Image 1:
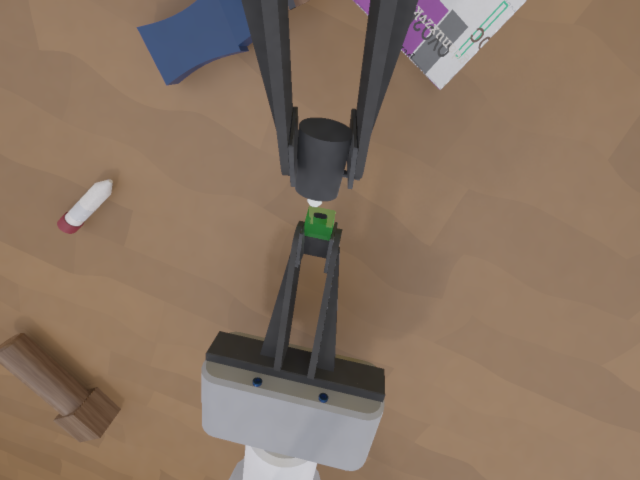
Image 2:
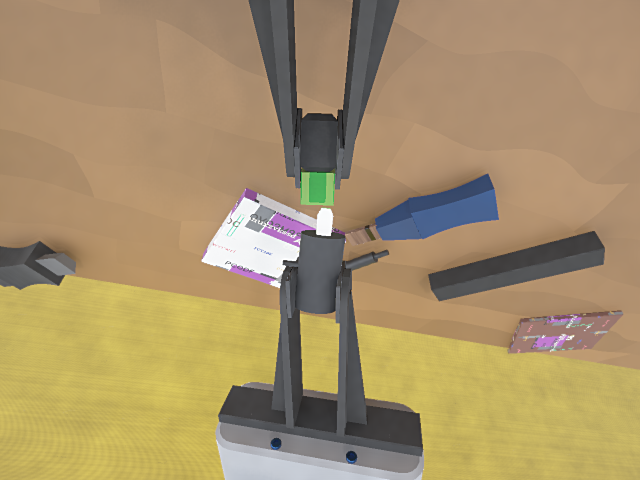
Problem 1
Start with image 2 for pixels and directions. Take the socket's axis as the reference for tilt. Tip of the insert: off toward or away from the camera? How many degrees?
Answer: Away, 4°
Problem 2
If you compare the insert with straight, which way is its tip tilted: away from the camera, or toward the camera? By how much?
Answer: Away from the camera, 4 degrees
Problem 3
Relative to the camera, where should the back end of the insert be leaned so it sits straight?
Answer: Away from the camera
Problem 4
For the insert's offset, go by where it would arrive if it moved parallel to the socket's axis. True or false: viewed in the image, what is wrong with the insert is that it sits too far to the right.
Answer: True
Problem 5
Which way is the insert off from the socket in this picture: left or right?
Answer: right
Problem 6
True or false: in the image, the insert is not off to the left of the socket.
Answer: True
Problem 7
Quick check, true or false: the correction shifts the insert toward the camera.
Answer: True
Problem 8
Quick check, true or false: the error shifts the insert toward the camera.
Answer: False
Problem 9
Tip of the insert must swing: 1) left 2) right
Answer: 1
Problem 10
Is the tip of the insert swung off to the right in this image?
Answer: Yes.
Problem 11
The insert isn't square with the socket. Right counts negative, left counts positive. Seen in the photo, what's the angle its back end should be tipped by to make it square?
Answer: -4°
